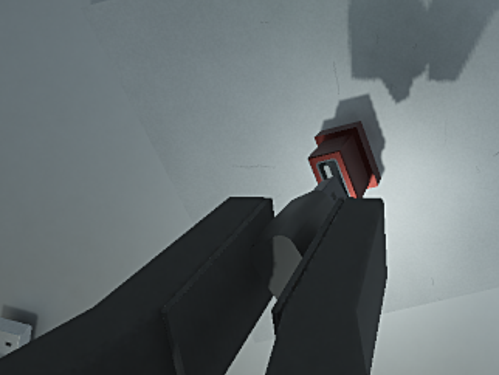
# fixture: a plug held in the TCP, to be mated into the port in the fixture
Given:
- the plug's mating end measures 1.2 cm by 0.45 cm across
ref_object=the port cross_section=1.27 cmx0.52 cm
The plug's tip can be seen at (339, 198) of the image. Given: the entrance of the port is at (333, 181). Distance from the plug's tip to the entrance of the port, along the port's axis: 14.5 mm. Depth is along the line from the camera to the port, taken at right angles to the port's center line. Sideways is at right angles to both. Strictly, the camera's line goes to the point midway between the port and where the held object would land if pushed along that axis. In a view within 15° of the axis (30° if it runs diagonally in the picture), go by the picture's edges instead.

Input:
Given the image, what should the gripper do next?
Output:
Swing the plug's tail end 3.1° to the right, pivoting on its tip. Roll it 10.6° clockwise, as seen from its tail end. Shift the plug 4 mm to the left and 6 mm further from the camera. Then push it straight in.
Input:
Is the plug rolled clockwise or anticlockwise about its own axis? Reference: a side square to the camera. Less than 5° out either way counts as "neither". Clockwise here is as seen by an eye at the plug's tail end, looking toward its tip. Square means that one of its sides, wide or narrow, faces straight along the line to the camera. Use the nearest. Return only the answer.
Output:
clockwise
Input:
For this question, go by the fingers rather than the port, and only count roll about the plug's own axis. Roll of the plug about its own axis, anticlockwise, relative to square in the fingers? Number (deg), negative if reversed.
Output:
26.0
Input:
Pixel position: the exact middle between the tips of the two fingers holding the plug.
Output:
(310, 239)
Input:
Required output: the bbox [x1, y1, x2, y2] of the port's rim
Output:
[317, 159, 349, 202]
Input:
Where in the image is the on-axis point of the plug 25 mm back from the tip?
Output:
(295, 257)
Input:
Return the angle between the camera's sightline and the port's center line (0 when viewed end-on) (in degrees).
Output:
32.1°
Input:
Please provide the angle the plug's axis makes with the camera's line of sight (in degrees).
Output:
32.1°
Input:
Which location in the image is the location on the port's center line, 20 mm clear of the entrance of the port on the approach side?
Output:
(307, 219)
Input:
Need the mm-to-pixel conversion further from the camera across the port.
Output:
3.1
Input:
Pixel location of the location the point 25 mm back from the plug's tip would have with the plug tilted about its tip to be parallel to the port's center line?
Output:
(300, 263)
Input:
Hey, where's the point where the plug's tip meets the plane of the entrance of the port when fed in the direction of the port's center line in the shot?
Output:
(354, 172)
